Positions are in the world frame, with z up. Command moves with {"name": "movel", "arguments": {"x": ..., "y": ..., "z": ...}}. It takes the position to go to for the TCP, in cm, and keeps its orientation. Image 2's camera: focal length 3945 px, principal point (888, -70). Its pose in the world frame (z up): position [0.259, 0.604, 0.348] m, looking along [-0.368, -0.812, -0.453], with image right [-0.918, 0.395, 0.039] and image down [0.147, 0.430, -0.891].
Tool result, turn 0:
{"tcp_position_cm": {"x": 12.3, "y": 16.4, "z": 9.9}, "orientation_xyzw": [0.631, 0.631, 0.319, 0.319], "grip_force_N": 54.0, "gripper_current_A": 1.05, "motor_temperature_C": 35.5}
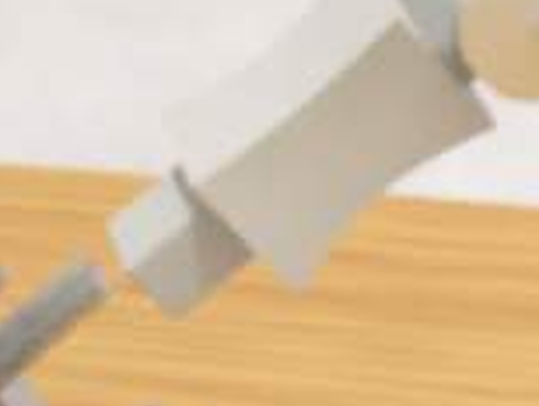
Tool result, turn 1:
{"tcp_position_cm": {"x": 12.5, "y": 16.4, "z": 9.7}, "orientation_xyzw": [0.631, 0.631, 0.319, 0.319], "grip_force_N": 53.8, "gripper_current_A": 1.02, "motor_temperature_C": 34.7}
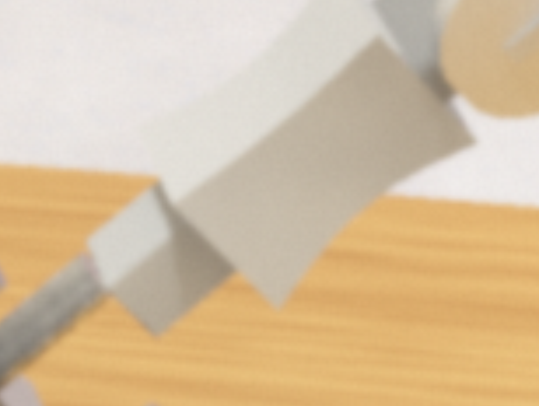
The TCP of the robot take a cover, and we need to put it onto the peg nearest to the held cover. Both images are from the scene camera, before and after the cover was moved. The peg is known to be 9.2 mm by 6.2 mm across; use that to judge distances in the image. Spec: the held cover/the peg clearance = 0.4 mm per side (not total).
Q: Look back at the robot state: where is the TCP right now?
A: {"x": 12.5, "y": 16.4, "z": 9.7}

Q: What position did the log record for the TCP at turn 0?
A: {"x": 12.3, "y": 16.4, "z": 9.9}
